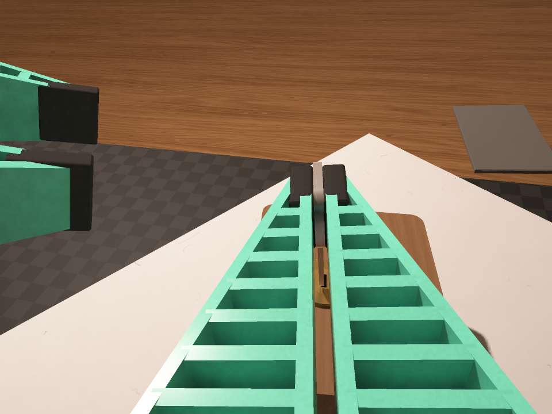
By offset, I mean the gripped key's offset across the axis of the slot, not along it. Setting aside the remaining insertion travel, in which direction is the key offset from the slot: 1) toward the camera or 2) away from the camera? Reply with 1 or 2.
1
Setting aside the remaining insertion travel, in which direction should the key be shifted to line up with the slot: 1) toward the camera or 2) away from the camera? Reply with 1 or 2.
2
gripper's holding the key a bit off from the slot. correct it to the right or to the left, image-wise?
to the right
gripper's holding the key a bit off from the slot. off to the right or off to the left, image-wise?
to the left
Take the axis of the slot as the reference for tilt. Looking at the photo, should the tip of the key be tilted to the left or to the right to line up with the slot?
To the left.
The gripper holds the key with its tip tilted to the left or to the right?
The tip is tilted to the right.
